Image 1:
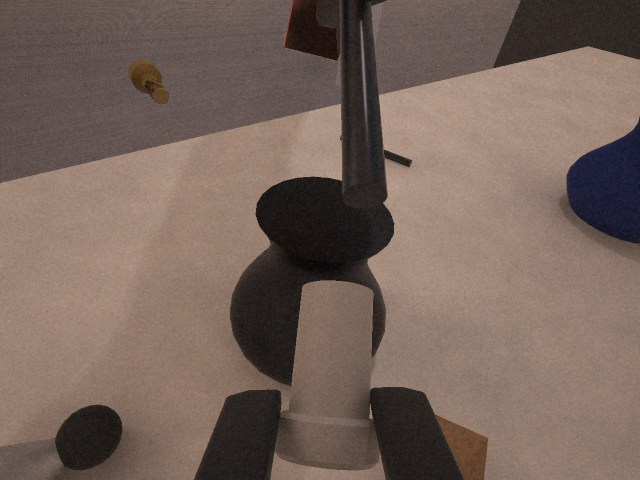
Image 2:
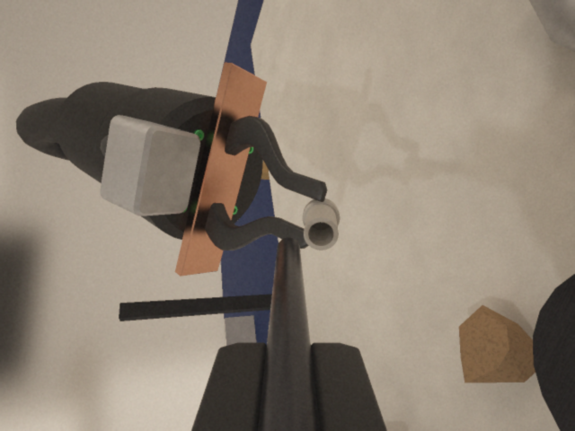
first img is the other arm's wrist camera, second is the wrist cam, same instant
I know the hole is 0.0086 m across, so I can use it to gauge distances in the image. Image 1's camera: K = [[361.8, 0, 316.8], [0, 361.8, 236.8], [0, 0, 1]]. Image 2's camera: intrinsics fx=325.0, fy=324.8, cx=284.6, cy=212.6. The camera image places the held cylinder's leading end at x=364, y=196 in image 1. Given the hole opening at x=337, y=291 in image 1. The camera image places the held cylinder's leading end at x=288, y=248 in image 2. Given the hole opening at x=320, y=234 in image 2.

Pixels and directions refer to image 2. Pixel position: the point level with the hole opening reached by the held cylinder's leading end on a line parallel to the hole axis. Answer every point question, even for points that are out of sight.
x=292, y=234

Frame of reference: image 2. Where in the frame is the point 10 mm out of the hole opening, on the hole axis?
x=321, y=244

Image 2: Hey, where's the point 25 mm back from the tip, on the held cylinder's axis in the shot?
x=288, y=283

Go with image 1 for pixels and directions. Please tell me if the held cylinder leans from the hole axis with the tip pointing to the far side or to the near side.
near side

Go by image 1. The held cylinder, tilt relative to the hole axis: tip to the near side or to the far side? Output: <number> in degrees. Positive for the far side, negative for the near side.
-4

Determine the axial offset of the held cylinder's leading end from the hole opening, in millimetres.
12.8

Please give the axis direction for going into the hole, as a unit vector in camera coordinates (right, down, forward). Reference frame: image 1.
[-0.09, 0.91, -0.40]

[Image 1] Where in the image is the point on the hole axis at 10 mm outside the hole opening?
x=341, y=235

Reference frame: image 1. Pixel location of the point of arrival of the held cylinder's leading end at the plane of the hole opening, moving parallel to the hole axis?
x=361, y=275

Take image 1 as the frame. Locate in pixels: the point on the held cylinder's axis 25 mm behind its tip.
x=359, y=86

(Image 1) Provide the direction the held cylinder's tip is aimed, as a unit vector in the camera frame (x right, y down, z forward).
[-0.02, 0.88, -0.47]

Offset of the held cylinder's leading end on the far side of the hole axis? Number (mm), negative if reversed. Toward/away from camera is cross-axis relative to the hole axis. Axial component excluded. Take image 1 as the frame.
-9.1

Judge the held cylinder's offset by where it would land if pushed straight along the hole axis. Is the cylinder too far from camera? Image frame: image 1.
No

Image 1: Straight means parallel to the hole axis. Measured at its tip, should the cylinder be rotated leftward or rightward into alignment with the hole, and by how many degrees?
Leftward, 4°

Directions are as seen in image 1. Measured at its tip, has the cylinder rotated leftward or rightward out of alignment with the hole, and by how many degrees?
Rightward, 4°

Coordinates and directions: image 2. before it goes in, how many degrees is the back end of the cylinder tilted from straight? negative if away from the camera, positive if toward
+3°

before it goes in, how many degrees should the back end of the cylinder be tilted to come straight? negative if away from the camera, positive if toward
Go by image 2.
-3°

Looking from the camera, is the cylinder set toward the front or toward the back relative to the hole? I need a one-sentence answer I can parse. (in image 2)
It is set toward the back.
